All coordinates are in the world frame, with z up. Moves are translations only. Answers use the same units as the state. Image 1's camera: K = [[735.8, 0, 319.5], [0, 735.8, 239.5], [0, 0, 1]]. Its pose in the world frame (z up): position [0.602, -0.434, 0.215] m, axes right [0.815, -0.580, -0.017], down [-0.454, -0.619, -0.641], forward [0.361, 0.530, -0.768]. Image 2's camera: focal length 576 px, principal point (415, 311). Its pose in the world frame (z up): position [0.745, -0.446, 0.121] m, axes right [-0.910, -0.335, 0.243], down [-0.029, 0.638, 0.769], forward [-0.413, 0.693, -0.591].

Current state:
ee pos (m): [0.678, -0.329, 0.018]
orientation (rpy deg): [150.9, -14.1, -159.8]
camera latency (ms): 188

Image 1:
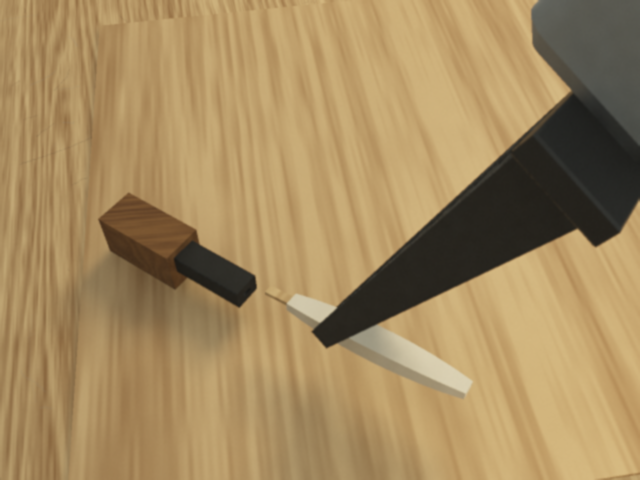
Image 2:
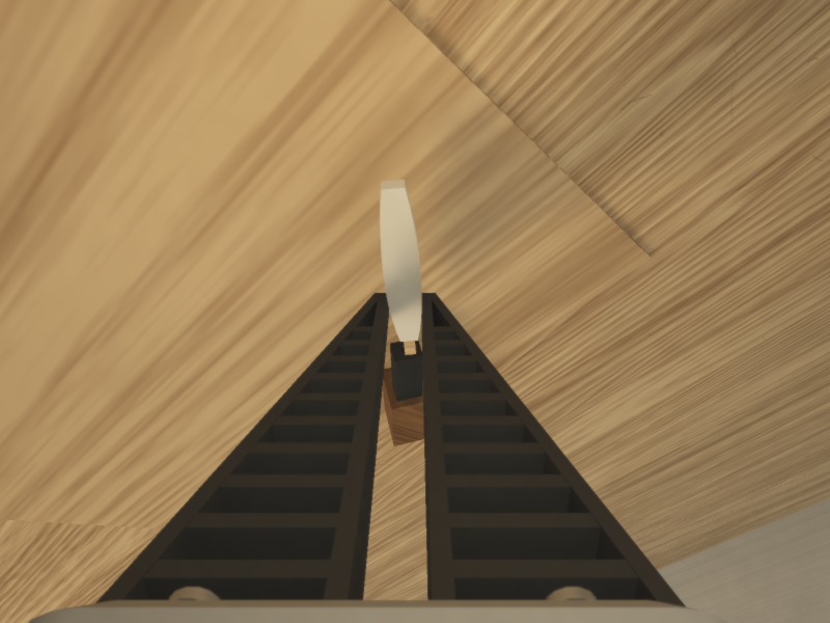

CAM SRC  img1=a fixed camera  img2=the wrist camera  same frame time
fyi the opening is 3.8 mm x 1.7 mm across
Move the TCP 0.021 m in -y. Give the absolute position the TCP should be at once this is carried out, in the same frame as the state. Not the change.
[0.678, -0.350, 0.018]
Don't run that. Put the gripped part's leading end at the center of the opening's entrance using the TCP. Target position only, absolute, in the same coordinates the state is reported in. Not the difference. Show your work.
Now at [0.678, -0.329, 0.018]
Move by [-0.004, 0.009, -0.008]
x: 0.678 - 0.004 = 0.674
y: -0.329 + 0.009 = -0.320
z: 0.018 - 0.008 = 0.010
Final answer: [0.674, -0.320, 0.010]
